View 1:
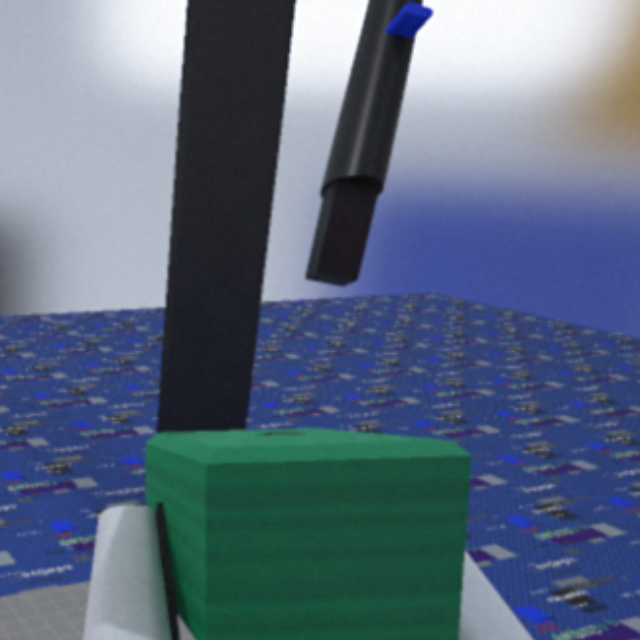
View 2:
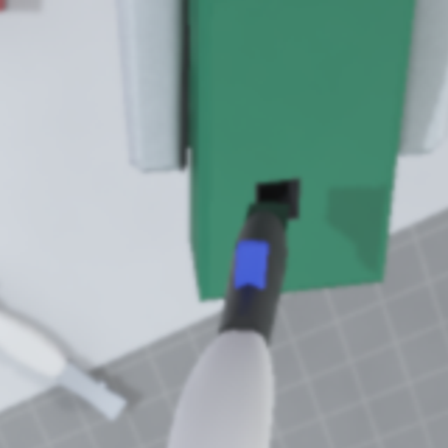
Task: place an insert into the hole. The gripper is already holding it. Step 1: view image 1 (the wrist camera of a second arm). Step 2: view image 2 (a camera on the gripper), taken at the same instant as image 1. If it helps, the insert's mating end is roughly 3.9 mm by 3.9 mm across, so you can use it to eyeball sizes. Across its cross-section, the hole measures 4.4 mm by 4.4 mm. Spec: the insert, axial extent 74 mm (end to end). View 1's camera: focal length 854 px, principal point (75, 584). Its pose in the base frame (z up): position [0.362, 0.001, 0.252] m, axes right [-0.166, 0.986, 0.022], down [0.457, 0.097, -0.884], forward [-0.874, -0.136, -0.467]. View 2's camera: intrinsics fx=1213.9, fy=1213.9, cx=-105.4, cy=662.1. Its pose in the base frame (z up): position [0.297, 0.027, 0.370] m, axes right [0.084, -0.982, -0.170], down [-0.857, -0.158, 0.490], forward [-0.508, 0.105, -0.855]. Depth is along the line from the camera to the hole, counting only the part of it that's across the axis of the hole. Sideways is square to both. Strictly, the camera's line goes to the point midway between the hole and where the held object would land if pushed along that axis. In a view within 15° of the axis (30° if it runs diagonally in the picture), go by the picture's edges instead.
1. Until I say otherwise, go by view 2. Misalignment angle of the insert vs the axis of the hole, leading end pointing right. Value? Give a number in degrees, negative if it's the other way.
12
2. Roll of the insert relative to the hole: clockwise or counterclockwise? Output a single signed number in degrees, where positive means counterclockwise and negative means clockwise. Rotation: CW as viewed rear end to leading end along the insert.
-2
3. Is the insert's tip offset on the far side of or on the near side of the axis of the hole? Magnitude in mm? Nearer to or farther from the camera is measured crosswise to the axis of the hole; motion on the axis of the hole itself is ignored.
Near side, 5.3 mm
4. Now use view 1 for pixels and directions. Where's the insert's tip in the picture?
(330, 280)
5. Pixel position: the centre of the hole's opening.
(282, 433)
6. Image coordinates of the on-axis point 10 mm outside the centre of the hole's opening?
(284, 330)
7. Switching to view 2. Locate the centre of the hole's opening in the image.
(277, 201)
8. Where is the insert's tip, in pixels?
(268, 221)
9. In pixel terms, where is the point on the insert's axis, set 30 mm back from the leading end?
(231, 393)
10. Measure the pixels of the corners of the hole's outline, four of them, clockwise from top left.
(257, 184), (299, 179), (297, 218), (255, 223)
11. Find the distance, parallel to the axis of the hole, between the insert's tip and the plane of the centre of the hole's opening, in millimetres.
14.0 mm
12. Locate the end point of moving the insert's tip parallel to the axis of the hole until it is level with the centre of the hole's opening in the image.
(252, 162)
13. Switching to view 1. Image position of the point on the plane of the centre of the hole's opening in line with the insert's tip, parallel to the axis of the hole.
(325, 434)
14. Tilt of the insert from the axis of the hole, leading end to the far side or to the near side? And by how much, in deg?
Near side, 4°
